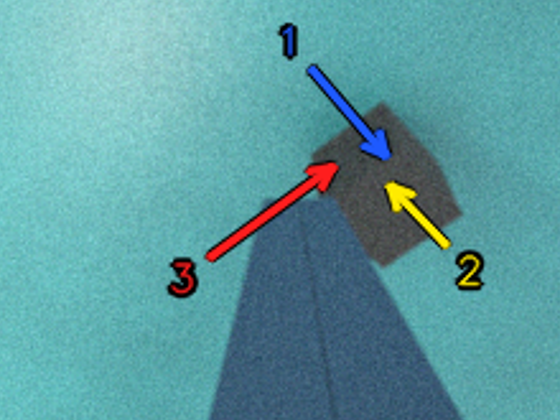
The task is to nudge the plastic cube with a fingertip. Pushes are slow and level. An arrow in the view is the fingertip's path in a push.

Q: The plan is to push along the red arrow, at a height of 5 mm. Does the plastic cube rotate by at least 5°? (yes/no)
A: yes
